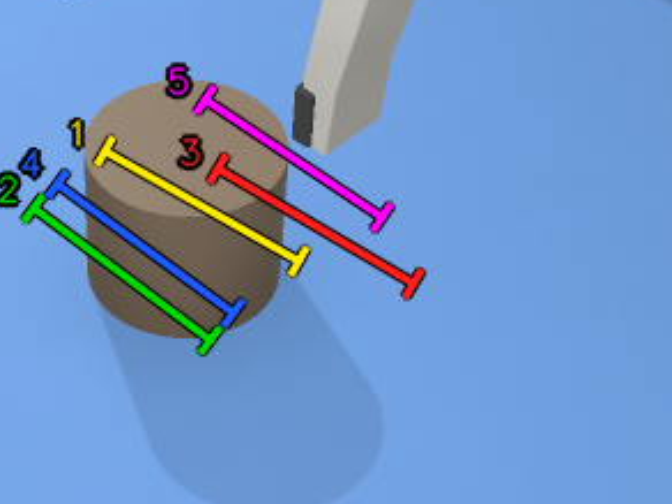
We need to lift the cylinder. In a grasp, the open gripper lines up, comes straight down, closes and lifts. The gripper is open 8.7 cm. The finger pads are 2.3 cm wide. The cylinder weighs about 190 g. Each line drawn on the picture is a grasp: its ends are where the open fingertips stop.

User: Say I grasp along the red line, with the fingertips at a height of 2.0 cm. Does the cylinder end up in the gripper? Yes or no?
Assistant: No
